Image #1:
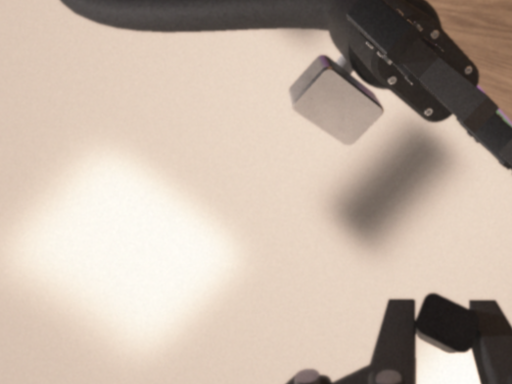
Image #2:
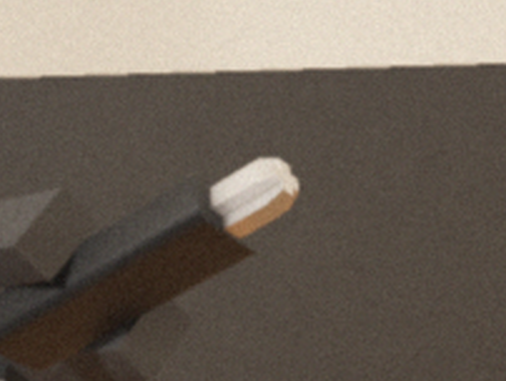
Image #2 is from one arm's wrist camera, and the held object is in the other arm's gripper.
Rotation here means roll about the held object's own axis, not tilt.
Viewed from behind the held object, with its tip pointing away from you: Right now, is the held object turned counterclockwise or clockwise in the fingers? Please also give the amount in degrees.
clockwise, 24 degrees
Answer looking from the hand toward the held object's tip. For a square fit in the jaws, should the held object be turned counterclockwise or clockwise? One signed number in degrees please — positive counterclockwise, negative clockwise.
24
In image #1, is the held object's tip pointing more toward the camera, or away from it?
away
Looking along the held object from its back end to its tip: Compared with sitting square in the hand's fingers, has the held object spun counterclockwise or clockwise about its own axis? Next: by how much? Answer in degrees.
clockwise, 24 degrees
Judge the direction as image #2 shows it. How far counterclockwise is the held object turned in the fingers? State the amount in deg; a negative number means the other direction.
24
